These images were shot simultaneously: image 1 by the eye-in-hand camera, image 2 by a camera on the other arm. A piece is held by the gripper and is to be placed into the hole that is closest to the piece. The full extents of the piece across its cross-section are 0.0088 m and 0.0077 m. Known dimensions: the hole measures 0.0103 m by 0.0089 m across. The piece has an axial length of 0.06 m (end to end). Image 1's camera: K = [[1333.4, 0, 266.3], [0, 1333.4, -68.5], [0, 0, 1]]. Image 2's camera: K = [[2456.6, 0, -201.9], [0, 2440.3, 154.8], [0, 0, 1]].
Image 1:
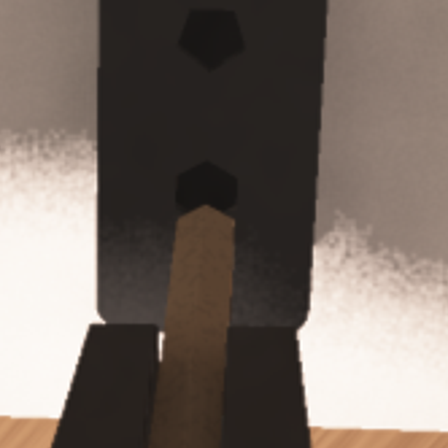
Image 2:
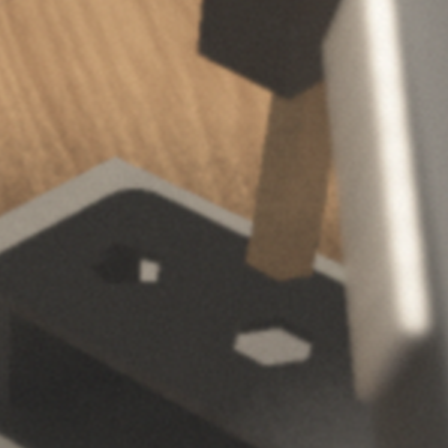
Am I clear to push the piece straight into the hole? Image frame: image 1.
No. Swing the piece's back end 5.2 deg to the near side, pivoting on its tip. Then guide it straight in.
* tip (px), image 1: (206, 231)
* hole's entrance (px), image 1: (206, 193)
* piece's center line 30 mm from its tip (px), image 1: (193, 377)
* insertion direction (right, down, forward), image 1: [0.00, -0.26, 0.96]
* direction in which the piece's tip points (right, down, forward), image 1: [0.01, -0.35, 0.94]
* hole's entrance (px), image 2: (272, 340)
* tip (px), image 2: (281, 259)
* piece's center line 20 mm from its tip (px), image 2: (303, 118)
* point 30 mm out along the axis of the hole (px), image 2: (288, 124)
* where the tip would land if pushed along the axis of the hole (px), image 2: (275, 339)
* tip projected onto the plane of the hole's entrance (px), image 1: (209, 193)
